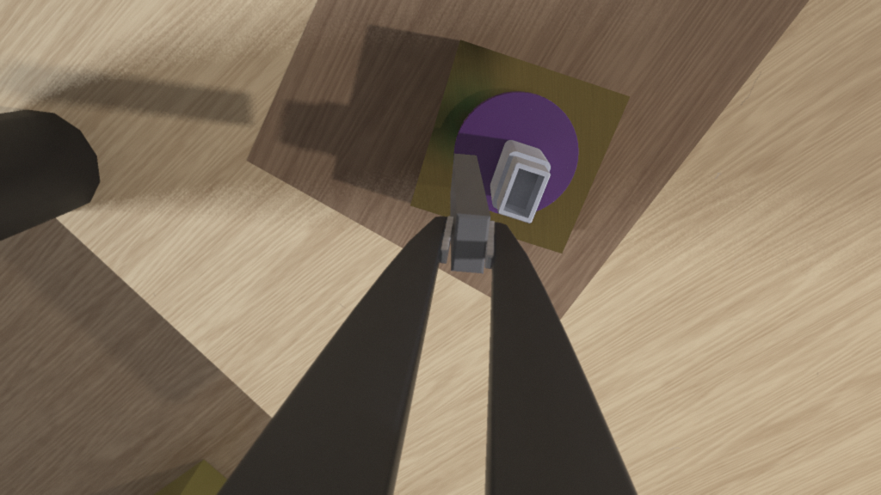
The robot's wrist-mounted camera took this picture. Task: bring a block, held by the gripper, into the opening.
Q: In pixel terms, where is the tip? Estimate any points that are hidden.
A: [463, 174]
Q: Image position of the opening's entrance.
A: [523, 193]
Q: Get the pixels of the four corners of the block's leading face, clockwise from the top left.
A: [455, 155], [474, 156], [470, 193], [452, 191]
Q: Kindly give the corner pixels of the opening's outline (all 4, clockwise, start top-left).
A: [519, 168], [544, 176], [528, 218], [503, 210]
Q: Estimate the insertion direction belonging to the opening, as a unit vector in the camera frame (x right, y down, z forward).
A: [0.06, -0.36, 0.93]
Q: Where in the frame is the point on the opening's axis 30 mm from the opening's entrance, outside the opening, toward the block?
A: [531, 215]
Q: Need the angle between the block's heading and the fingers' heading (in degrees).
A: 8 degrees
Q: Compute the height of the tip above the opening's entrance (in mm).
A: 0 mm
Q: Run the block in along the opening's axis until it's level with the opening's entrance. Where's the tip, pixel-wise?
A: [463, 174]
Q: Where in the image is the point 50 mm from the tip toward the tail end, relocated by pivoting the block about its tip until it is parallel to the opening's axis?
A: [460, 209]
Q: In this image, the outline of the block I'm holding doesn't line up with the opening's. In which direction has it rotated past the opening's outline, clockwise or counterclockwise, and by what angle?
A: Counterclockwise, 12°.
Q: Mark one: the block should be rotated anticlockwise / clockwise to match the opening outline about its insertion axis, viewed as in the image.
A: clockwise
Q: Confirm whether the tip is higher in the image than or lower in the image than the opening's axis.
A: higher
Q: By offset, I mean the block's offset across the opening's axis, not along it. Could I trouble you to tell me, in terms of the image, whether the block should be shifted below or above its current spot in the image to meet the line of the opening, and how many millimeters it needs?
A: Below, 8 mm
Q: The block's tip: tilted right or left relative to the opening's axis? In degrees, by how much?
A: left, 3 degrees
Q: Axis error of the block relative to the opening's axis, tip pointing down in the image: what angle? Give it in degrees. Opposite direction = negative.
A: -1
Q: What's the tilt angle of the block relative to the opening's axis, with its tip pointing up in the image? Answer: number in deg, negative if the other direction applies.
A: 1
